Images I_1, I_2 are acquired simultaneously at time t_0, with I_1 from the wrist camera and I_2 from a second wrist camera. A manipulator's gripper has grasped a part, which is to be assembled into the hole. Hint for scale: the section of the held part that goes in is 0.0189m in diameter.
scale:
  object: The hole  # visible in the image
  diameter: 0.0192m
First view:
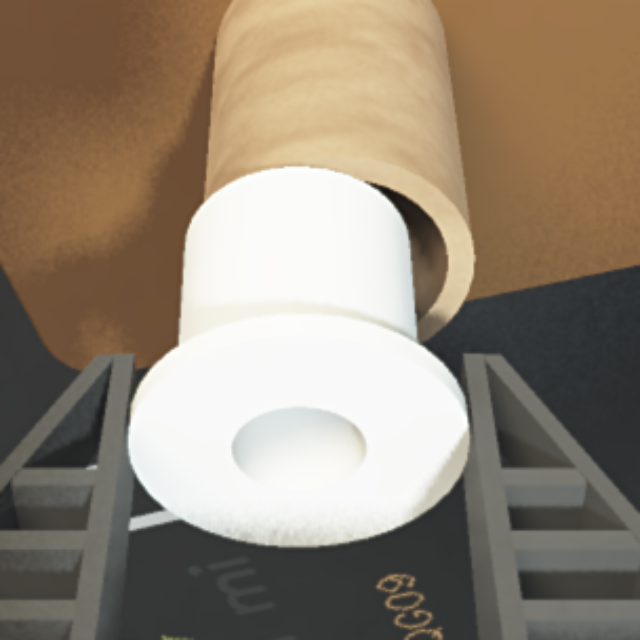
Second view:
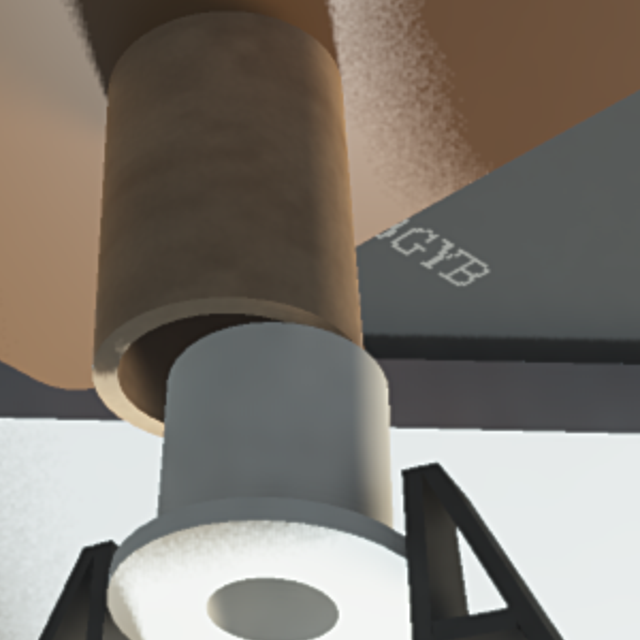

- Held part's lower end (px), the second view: x=276, y=392
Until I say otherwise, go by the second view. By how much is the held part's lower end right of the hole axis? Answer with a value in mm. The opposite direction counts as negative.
4.2
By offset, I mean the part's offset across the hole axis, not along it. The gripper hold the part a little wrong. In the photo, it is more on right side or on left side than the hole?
Right side
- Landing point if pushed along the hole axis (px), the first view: x=297, y=244
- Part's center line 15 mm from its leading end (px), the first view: x=298, y=387
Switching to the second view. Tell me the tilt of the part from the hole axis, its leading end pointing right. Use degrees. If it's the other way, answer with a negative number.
3
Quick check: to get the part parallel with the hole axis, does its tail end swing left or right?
Right
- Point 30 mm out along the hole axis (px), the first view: x=344, y=539
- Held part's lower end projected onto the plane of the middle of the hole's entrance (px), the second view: x=276, y=382
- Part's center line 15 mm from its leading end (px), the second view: x=273, y=543
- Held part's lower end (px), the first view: x=297, y=251
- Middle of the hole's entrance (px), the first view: x=337, y=268
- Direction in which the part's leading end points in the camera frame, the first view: [-0.01, -0.74, 0.67]
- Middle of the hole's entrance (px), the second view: x=227, y=377
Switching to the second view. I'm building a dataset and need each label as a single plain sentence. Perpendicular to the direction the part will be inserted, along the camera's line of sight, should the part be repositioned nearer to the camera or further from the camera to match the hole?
It should be repositioned nearer to the camera.
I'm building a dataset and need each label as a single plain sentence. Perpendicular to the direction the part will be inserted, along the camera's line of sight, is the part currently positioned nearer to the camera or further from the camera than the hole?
It is positioned further from the camera.
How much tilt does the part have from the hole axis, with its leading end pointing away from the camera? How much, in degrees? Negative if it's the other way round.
4
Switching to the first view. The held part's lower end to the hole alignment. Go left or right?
Right
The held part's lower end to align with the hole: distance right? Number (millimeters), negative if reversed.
3.4
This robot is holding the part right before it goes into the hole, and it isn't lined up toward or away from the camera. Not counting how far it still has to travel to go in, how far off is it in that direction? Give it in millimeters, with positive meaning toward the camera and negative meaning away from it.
+2.7 mm
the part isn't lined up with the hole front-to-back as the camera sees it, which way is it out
forward, toward the camera
